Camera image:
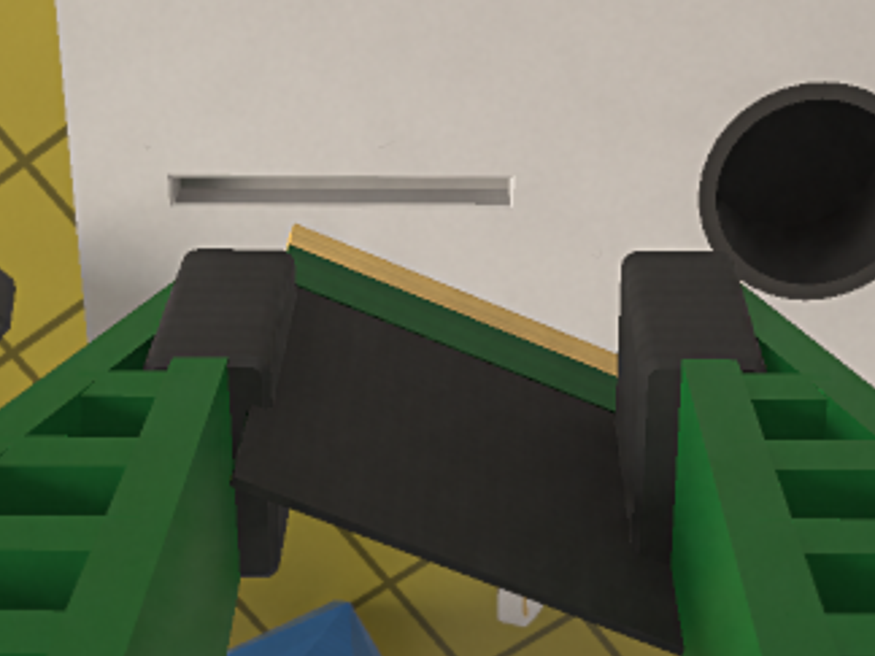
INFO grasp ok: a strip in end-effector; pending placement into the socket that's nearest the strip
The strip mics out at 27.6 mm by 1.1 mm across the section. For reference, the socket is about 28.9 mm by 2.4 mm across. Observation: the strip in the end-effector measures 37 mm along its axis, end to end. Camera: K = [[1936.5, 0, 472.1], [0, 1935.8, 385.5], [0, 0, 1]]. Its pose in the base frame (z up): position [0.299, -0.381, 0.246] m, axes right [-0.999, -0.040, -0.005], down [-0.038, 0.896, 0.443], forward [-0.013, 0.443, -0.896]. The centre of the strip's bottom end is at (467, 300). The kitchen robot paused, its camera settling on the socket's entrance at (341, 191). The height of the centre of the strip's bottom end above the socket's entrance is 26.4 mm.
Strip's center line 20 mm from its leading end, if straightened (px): (464, 426)
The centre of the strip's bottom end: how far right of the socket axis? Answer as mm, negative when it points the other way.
10.8
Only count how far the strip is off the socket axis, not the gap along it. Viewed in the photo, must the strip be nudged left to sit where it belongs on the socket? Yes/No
Yes
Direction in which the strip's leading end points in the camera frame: [0.01, -0.44, 0.90]
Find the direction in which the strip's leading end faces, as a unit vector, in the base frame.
[0.00, 0.00, -1.00]
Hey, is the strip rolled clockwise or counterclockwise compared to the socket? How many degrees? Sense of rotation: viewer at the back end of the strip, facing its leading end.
24° clockwise
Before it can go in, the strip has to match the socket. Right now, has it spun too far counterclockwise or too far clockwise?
clockwise
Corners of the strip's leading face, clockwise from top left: (296, 223), (638, 362), (632, 374), (290, 236)
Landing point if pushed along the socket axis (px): (469, 175)
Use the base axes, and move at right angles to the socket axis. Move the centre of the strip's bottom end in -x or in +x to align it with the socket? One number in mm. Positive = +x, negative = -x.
10.9
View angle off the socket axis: 21°
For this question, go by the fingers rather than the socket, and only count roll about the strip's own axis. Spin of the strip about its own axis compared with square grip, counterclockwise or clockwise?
Clockwise
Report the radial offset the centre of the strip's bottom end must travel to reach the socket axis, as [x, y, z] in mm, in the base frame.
[10.9, 1.9, 0.0]
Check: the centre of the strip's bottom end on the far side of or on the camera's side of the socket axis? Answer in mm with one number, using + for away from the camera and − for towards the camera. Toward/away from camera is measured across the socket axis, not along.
-2.7
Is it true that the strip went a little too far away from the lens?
No
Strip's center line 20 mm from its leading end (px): (464, 426)
